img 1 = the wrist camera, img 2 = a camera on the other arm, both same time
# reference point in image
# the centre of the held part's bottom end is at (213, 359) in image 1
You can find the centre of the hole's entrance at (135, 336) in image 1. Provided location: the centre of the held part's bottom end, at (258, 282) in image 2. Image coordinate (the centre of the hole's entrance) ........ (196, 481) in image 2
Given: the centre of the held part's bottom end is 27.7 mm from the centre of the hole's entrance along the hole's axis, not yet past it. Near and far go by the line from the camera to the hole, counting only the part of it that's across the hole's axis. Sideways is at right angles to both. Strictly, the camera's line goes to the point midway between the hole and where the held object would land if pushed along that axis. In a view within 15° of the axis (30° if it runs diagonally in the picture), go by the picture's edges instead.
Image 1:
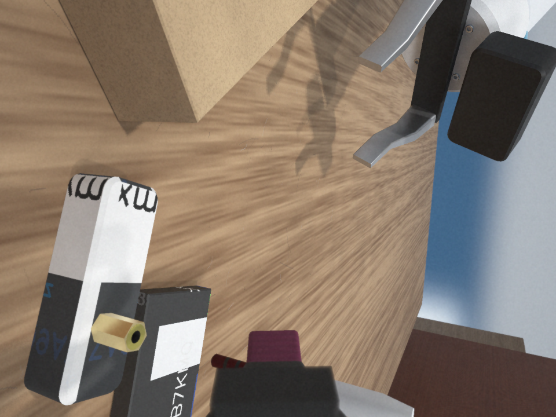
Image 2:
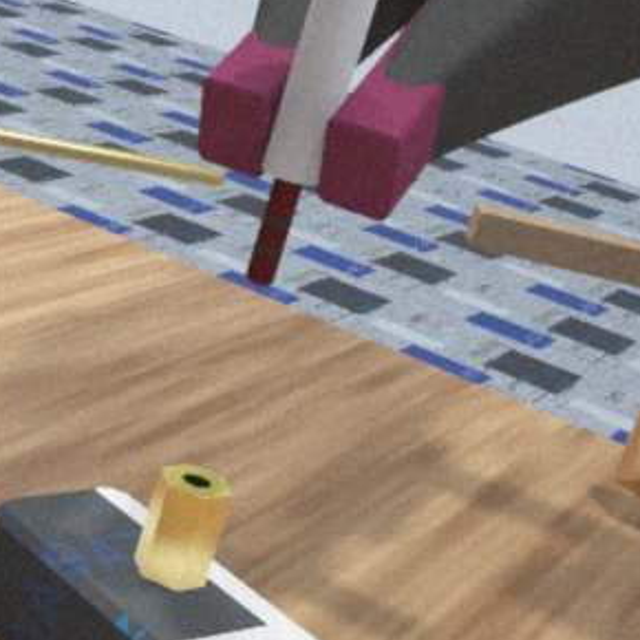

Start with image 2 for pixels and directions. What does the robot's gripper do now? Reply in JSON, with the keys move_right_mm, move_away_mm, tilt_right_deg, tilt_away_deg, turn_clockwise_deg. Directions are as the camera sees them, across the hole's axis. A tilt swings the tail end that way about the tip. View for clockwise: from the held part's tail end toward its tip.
{"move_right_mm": -0.1, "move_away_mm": 0.1, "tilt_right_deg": 0, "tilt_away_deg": 0, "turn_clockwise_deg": 0}
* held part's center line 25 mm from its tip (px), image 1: (298, 385)
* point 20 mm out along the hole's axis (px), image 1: (190, 353)
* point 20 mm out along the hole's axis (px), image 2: (239, 339)
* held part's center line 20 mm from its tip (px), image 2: (305, 127)
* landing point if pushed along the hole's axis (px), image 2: (197, 481)
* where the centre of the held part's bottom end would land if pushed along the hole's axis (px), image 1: (135, 336)
